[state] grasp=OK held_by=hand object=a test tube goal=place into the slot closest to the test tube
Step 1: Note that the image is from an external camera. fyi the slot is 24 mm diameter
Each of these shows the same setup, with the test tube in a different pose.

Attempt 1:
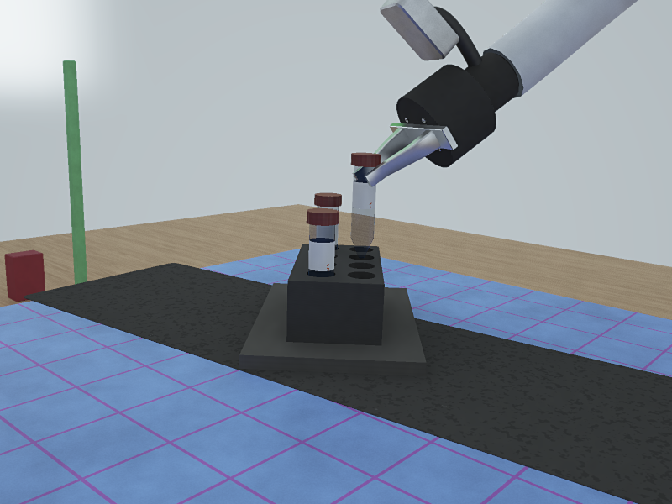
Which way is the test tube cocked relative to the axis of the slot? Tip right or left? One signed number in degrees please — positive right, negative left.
0
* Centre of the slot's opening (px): [361, 257]

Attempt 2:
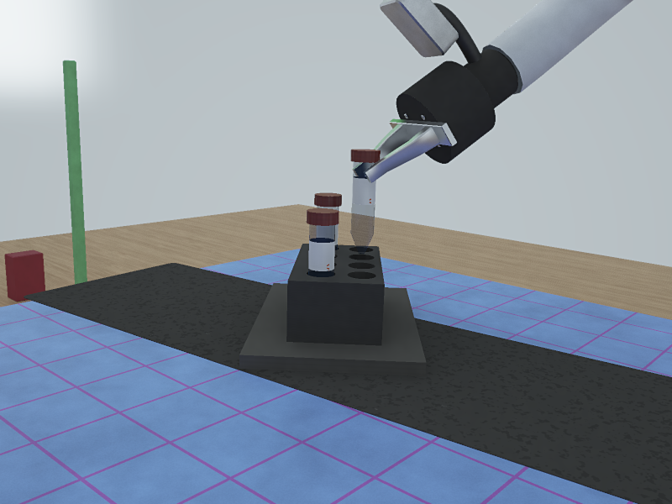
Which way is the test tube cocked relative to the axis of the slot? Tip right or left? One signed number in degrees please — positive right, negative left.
0
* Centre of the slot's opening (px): [361, 257]

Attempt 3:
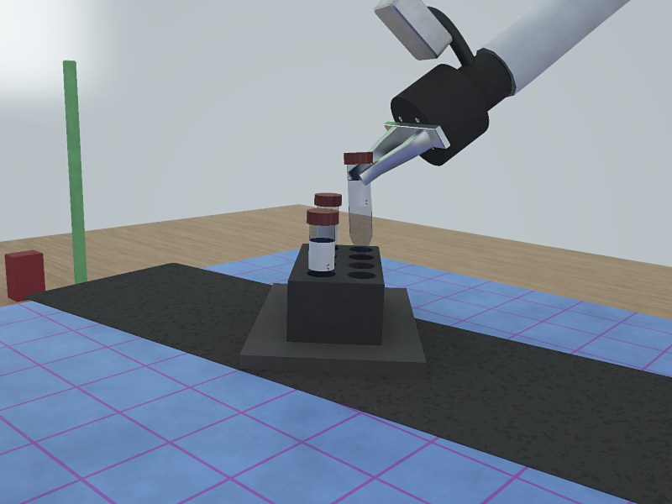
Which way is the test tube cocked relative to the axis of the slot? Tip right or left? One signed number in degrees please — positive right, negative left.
4
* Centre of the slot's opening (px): [361, 257]

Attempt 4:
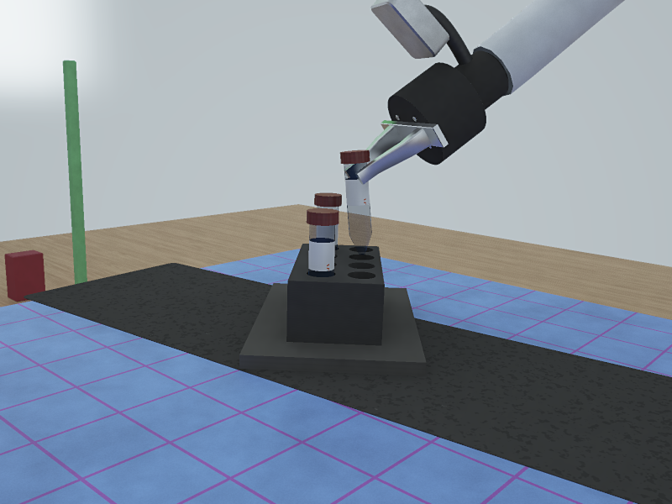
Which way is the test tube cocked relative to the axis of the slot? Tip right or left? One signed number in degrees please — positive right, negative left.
6
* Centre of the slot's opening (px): [361, 257]

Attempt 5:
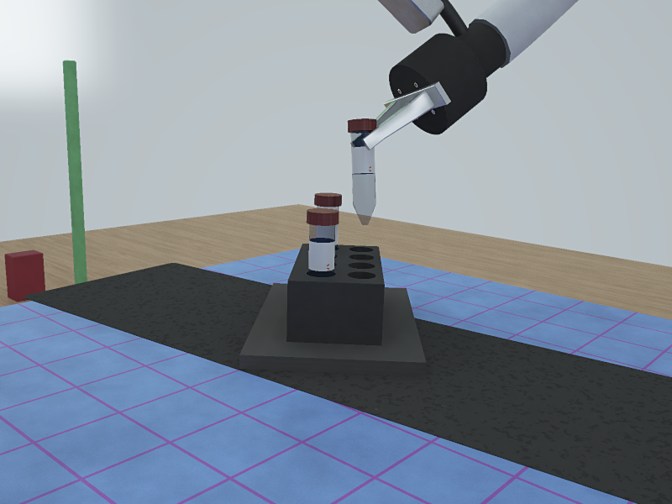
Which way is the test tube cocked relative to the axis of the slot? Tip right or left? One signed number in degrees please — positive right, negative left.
4
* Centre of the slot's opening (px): [361, 257]

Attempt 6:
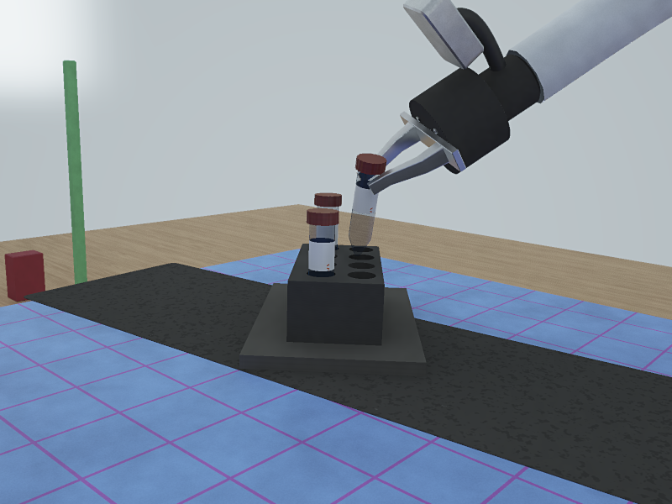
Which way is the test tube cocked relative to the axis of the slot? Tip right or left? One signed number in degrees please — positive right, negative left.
-6
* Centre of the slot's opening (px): [361, 257]

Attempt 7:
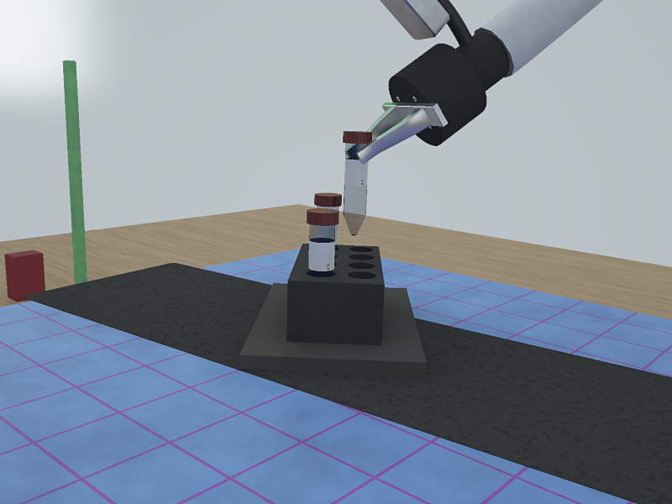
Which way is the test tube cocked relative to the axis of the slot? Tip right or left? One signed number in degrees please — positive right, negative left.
0
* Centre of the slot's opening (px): [361, 257]

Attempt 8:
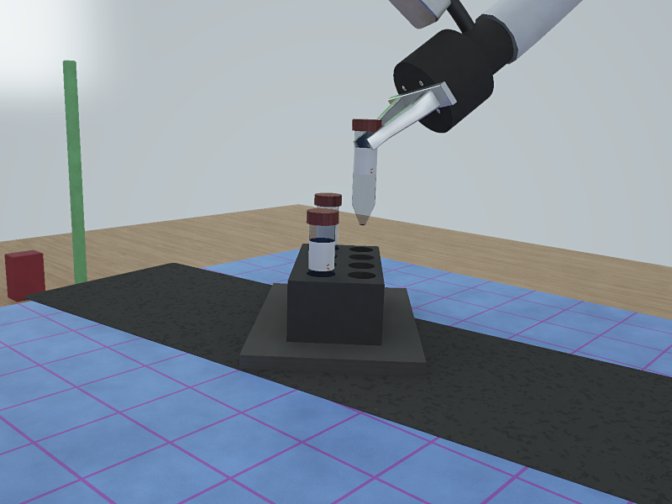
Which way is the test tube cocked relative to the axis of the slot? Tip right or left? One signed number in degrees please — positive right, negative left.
0
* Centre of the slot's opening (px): [361, 257]
